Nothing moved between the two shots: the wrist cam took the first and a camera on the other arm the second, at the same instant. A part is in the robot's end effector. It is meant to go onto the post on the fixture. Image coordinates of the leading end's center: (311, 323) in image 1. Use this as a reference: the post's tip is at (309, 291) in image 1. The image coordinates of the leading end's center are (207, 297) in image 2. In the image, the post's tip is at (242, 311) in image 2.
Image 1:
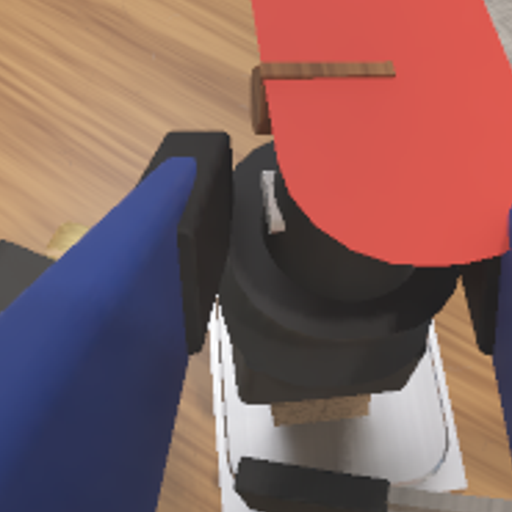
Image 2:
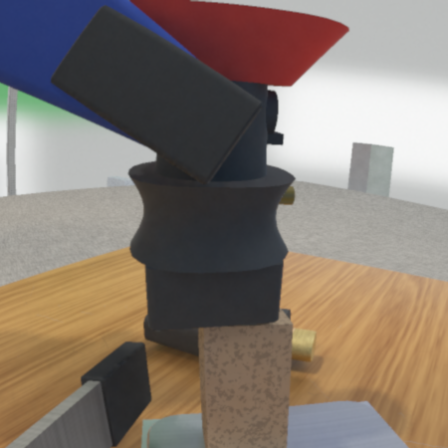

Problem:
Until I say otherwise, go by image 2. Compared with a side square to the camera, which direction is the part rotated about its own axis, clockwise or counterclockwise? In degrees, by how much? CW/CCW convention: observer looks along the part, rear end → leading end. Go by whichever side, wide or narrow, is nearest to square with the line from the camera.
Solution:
Counterclockwise, 8°
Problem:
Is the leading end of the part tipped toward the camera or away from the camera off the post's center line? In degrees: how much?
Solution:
Away, 10°
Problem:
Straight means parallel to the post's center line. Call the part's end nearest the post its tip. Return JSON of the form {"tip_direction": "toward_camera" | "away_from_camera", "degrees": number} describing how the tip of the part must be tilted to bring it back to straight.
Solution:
{"tip_direction": "toward_camera", "degrees": 10}
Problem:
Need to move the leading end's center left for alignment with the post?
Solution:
No
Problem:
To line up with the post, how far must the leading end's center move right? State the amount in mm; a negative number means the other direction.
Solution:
9.4
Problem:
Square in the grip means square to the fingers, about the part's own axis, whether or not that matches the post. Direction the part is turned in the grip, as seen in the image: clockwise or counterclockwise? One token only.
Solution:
counterclockwise
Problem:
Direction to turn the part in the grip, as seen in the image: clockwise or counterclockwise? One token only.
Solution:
clockwise
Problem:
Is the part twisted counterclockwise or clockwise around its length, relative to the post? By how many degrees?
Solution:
Counterclockwise, 3°
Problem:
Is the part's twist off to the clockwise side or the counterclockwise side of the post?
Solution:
counterclockwise
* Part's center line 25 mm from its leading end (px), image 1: (333, 255)
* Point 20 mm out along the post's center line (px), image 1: (305, 237)
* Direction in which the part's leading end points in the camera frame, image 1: [-0.18, 0.68, 0.71]
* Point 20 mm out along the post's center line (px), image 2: (244, 237)
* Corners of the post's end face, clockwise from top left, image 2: (198, 300), (273, 298), (293, 323), (203, 327)
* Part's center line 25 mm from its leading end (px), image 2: (209, 205)
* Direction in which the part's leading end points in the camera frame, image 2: [-0.11, 0.90, 0.41]
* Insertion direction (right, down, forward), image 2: [-0.06, 0.97, 0.25]
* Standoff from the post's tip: 4.0 mm
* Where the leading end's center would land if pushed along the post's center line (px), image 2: (207, 311)
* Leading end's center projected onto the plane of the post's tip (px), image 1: (312, 332)
